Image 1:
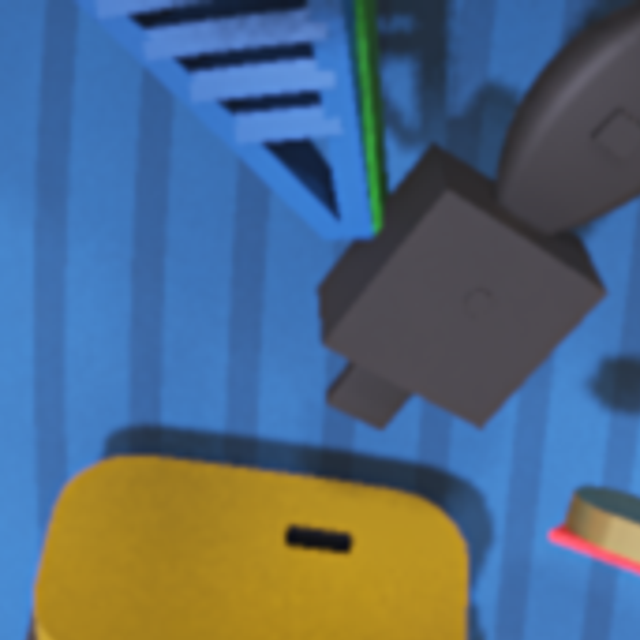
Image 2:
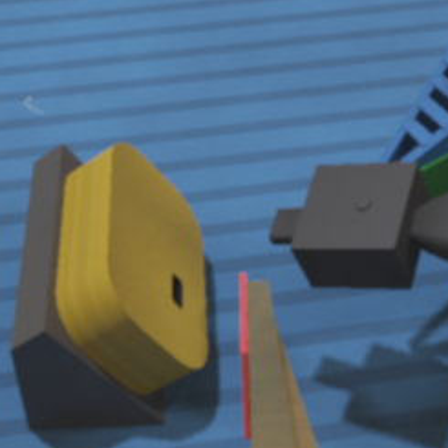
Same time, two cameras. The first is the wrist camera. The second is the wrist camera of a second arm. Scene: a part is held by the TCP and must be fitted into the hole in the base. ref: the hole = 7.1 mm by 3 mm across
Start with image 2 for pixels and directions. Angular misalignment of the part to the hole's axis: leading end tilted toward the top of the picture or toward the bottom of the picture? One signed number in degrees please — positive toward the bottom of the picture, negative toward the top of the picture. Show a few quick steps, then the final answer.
Leading end at (275, 226)
20 mm back along its center line: (394, 225)
If it were straight, that would be at (384, 164)
The difference has a component of 58.1 px toward the bottom of the picture
At about 6.61 px/mm, that's 58.1 / 6.61 = 8.8 mm
Its back end leans asin(8.8 / 20) = 26° that way, so its leading end points toward the top of the picture
So: -26
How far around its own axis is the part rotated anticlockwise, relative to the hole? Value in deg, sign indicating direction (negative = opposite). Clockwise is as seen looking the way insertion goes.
3
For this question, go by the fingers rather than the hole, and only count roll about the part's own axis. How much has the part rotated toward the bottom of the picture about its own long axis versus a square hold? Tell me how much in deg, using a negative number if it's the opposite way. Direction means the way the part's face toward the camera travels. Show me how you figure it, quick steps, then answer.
Across its leading end, its midline runs from (270, 242) to (280, 211)
Square in the fingers, that would run from (268, 238) to (281, 214)
So it's rolled about 15° toward the bottom of the picture
So: 15
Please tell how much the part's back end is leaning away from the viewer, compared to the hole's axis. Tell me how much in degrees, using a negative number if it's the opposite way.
-10
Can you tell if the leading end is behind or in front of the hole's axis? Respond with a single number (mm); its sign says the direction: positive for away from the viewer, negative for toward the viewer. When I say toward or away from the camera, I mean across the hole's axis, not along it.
-1.0
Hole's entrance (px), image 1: (319, 539)
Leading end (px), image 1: (353, 412)
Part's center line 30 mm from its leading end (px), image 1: (577, 153)
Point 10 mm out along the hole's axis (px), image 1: (334, 477)
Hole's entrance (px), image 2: (177, 291)
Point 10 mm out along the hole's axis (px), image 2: (225, 264)
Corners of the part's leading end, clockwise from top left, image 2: (278, 207), (282, 215), (272, 246), (267, 238)
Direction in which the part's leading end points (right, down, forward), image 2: [-0.89, -0.05, 0.46]
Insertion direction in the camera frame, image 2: [-0.81, 0.42, 0.40]
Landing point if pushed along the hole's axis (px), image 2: (171, 285)
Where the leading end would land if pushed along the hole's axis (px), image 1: (317, 552)
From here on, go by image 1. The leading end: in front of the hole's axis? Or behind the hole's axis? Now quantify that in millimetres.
In front, 1.7 mm
